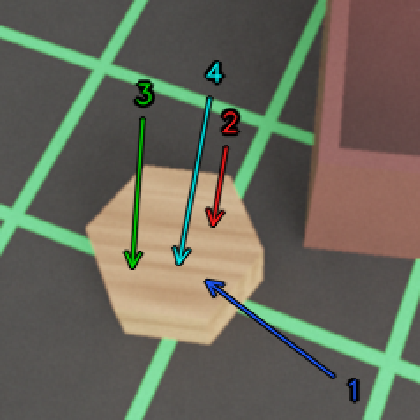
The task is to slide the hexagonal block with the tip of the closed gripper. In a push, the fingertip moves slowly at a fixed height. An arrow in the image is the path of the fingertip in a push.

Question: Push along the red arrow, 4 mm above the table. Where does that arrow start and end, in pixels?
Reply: From [226, 147] to [212, 224]

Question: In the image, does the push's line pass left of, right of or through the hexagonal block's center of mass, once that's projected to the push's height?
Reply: Right of it

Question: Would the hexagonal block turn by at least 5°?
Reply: Yes.
